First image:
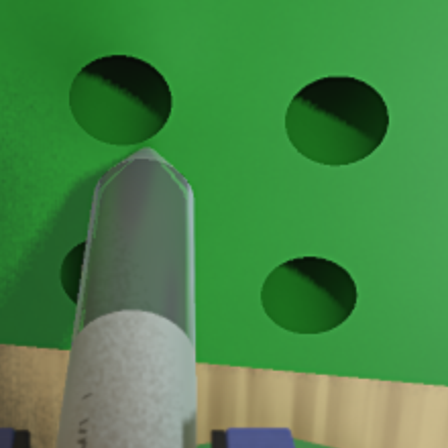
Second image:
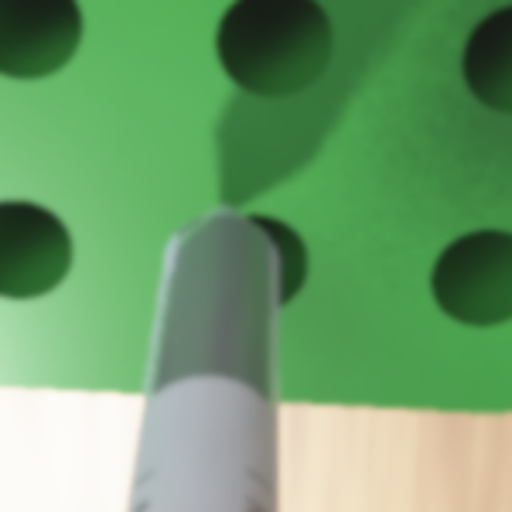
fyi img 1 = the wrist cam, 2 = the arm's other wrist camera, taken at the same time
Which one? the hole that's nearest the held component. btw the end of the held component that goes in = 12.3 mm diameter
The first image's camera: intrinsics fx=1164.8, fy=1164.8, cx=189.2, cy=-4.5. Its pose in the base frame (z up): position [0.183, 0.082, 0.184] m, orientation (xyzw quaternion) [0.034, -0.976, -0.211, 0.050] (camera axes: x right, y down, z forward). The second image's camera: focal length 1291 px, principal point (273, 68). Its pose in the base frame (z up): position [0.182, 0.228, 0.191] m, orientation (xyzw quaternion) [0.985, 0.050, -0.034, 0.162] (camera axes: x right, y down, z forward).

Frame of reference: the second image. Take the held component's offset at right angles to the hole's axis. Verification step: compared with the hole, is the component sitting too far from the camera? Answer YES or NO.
NO
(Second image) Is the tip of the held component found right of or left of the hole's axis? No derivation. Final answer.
left
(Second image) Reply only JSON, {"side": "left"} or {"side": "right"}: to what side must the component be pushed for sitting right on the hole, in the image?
{"side": "right"}
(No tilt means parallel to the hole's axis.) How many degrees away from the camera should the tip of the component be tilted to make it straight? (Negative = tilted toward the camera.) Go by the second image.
2°
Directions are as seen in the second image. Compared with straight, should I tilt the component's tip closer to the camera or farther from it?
Farther from the camera.
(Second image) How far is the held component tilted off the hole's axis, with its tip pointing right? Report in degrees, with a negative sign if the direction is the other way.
+2
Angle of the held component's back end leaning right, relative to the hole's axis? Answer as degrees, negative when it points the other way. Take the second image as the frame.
-2
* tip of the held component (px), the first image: (146, 158)
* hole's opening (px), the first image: (120, 101)
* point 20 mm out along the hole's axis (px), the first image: (104, 187)
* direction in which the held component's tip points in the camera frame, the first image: [0.00, -0.37, 0.93]
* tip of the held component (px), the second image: (224, 216)
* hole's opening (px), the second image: (254, 264)
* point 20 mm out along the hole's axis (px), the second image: (258, 355)
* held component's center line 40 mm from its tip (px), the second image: (208, 435)
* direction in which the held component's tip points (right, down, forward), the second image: [0.00, -0.37, 0.93]
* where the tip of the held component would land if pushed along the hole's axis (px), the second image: (224, 209)
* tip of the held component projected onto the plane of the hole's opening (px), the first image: (147, 150)
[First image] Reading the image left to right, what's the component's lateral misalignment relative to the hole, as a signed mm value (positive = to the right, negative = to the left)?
+4.5 mm
